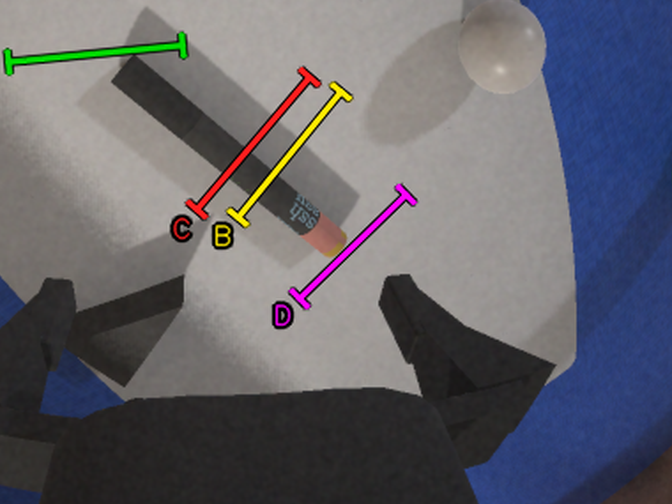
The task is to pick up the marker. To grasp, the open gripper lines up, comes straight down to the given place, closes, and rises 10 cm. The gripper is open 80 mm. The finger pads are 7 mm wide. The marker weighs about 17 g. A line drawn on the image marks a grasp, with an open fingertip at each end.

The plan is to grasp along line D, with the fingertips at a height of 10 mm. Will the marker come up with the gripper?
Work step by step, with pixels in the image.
Open fingertips: (299, 298) and (406, 194)
Way in: clear.
Between the pads: nothing. They close 5 mm to the side of it.
Answer: No.
